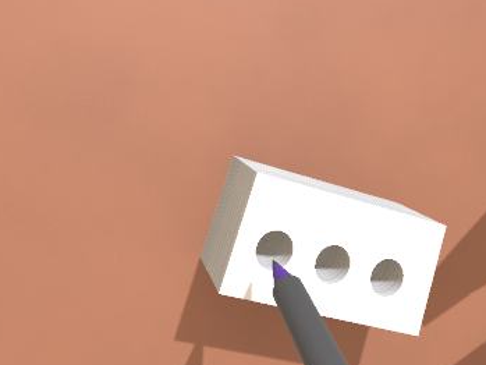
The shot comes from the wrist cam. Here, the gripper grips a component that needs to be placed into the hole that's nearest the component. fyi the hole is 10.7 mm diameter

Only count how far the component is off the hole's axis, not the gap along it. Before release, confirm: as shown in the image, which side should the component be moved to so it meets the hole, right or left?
Right
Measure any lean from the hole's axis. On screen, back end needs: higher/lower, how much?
Higher, 11°
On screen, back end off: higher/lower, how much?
Lower, 11°
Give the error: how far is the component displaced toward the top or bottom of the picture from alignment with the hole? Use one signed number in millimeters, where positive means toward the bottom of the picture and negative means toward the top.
-1.1 mm
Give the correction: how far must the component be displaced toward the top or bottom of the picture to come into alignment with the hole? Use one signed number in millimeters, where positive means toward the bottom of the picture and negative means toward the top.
+1.1 mm
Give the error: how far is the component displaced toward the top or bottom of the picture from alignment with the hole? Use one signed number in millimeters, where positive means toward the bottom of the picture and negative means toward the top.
-1.1 mm
